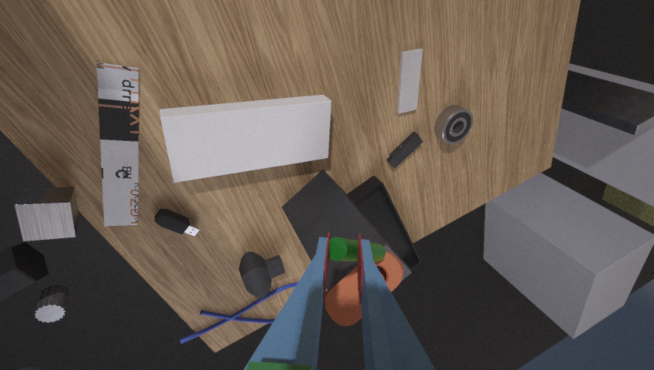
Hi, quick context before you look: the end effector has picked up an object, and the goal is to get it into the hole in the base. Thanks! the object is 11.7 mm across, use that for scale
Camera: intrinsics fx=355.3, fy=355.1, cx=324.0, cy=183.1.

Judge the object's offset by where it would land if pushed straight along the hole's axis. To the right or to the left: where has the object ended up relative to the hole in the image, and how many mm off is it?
To the right, 1.9 mm
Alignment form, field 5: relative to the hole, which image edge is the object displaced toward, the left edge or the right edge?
Right edge
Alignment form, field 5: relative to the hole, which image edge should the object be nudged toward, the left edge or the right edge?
Left edge
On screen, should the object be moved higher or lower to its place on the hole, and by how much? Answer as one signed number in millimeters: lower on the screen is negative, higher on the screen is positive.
-15.7 mm
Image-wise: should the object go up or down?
Down
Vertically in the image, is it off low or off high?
High
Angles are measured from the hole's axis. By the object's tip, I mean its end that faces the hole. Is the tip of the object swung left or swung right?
It's swung right.
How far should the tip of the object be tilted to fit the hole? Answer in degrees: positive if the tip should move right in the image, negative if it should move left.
-12°
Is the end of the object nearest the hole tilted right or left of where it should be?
right
